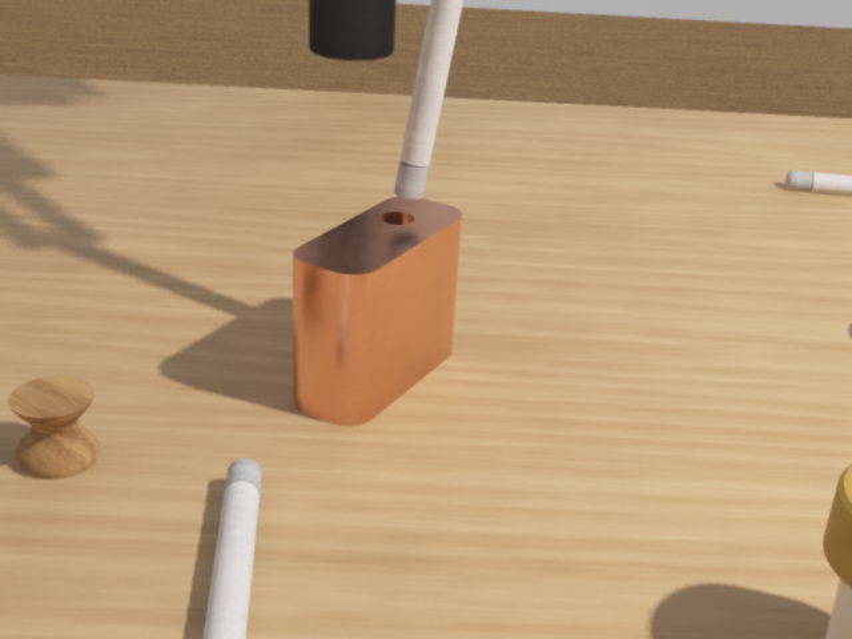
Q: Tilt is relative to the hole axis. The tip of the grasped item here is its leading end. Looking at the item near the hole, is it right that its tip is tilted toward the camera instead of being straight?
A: Yes
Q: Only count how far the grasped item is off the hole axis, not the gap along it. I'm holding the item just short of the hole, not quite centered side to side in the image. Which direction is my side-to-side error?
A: Rightward.
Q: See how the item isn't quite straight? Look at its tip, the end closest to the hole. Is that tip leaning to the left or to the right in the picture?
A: Left
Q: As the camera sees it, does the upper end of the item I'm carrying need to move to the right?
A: No
